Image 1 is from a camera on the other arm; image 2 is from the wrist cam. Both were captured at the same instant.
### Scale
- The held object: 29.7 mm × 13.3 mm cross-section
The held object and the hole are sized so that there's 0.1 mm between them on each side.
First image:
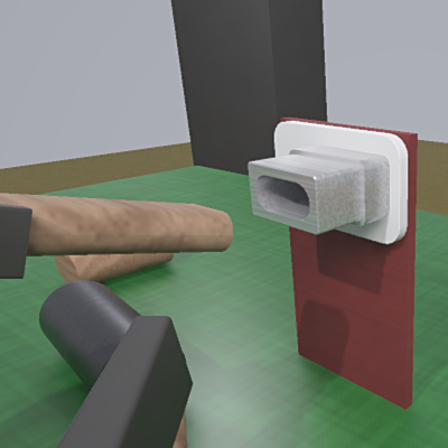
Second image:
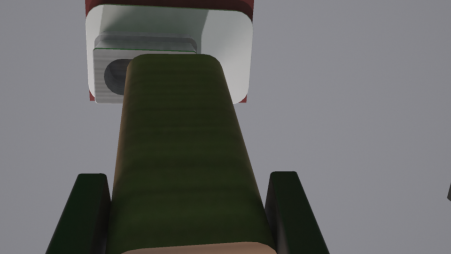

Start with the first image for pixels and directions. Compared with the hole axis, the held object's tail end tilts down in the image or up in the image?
Up
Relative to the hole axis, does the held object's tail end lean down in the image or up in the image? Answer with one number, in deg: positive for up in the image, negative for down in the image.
14.1
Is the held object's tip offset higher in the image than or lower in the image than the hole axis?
Lower
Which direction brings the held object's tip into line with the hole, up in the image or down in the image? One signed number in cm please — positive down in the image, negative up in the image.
-0.36
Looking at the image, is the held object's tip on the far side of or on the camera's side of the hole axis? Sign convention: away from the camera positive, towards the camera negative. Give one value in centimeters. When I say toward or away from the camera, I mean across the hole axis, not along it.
1.10
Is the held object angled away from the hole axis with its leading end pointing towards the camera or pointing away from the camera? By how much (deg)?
Away, 5.3 degrees
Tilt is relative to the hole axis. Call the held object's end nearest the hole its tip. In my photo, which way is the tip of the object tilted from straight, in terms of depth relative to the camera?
Away from the camera
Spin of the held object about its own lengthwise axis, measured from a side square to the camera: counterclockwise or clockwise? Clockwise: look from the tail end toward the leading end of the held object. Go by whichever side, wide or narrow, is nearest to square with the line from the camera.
Clockwise
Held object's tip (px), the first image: (206, 227)
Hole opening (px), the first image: (281, 197)
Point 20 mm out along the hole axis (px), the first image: (232, 209)
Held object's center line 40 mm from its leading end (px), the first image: (74, 224)
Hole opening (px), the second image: (146, 77)
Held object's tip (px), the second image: (175, 73)
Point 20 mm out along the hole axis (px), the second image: (145, 91)
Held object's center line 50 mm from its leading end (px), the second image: (185, 180)
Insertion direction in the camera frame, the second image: [-0.16, -0.33, 0.93]
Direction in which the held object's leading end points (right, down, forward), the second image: [-0.14, -0.56, 0.82]
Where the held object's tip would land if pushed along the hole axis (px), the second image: (171, 59)
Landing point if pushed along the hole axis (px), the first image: (266, 211)
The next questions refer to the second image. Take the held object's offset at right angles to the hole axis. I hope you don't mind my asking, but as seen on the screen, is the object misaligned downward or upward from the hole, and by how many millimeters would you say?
Upward, 6.5 mm
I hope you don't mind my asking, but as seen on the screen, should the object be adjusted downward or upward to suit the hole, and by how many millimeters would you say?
Downward, 6.5 mm
